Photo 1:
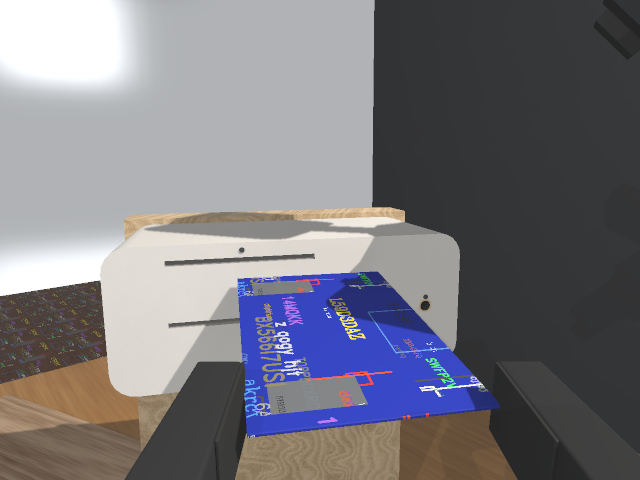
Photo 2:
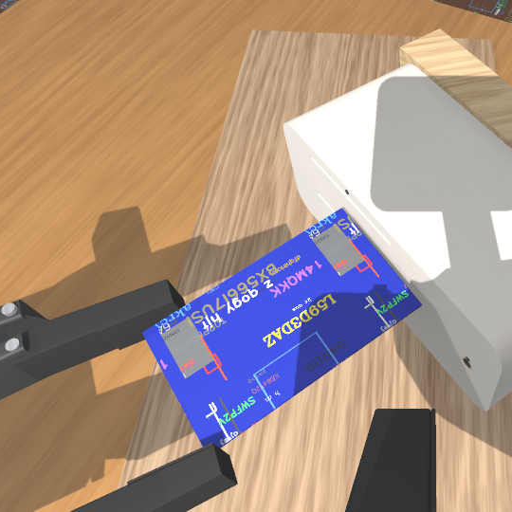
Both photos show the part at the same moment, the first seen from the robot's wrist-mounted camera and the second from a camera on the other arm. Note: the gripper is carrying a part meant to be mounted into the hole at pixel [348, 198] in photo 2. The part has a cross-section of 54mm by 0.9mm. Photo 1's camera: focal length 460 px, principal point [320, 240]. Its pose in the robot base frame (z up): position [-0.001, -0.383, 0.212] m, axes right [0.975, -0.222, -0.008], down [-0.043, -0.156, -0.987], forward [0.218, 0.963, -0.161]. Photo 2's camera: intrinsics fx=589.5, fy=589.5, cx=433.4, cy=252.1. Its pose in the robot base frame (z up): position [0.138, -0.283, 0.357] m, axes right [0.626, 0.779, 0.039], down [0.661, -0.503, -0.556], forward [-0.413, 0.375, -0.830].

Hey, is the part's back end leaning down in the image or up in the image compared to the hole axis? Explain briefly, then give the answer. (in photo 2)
Tip at [380, 254]
50 mm back along its center line: [265, 330]
If it were straight, that would be at [263, 326]
The difference has a component of 5.2 px down in the image
At about 2.83 px/mm, that's 5.2 / 2.83 = 1.8 mm
Its back end leans asin(1.8 / 50) = 2° that way, so its tip points up in the image
So: Down
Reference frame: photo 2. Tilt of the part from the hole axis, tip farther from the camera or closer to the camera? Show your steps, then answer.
If it were straight, the part would be seen about 72° from end-on
It's seen about 79° from end-on
Its back end leans 79 - 72 = 7° farther from the camera, so its tip points closer to the camera
So: Closer
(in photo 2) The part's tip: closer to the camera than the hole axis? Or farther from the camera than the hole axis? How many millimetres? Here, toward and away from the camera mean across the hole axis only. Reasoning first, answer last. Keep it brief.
Tip at [380, 254], hole at [348, 198]
Gap along the axis ≈ 3.1 mm
Pushed straight in, it lands at [386, 250]
Its miss has a component of 6.1 px closer to the camera
Scale that way ≈ 0.8 px/mm
Offset = 6.1 / 0.8 = 7.6 mm
So: 7.6 mm closer
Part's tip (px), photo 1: [309, 275]
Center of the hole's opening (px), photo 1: [242, 260]
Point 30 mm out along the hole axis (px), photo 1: [247, 279]
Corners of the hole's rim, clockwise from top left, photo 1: [165, 261], [313, 253], [314, 258], [165, 266]
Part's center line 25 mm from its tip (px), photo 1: [322, 301]
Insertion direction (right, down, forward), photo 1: [-0.22, -0.16, 0.96]
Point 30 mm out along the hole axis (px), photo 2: [280, 236]
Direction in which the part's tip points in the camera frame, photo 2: [0.80, -0.54, 0.26]
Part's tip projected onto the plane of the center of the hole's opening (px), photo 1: [307, 273]
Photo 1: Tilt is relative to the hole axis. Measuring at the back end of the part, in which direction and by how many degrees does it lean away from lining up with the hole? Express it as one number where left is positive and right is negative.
+2°
